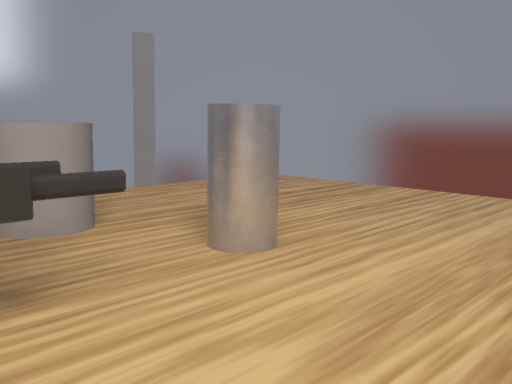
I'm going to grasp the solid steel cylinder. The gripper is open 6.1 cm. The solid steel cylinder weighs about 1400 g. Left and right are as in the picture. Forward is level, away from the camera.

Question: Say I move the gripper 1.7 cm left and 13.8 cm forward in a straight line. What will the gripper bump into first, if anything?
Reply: The mug
